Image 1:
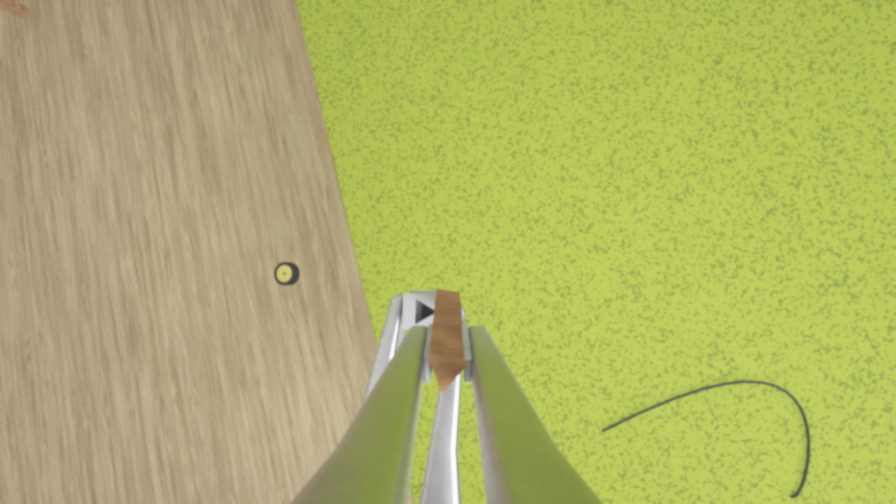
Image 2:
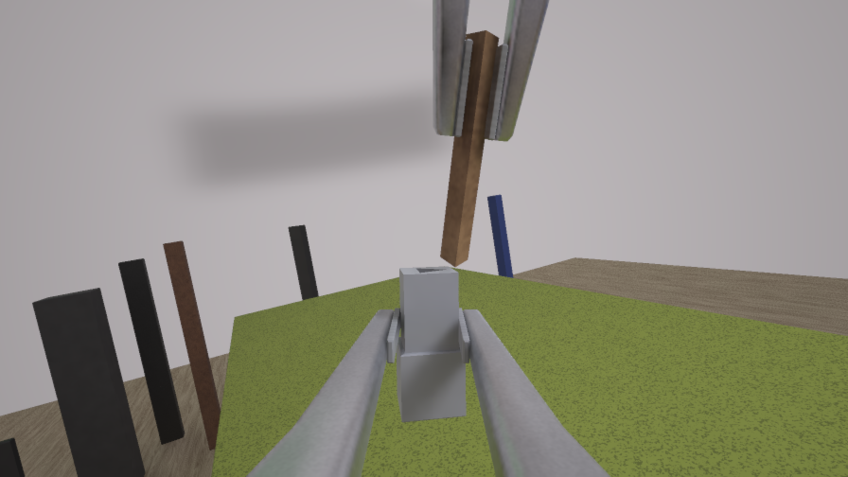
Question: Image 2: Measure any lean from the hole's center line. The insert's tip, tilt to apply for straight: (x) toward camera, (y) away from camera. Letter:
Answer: x

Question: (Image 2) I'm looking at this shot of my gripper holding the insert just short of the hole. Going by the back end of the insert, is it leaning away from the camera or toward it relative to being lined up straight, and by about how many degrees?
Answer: Toward the camera, 14°

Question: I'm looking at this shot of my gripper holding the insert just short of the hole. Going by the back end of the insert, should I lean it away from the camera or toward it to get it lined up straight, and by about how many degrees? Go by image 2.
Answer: Away from the camera, 14°

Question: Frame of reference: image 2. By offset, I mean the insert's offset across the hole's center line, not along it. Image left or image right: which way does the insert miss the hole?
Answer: Image right

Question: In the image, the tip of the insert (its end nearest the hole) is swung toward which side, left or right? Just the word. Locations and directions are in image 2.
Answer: left

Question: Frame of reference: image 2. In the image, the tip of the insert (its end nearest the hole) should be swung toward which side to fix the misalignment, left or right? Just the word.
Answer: right

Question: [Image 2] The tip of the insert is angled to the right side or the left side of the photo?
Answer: It is angled to the left side.

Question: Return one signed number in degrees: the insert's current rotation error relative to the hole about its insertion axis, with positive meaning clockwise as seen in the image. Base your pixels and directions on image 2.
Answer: -20

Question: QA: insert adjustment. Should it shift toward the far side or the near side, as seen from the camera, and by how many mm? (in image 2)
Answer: Near side, 8 mm
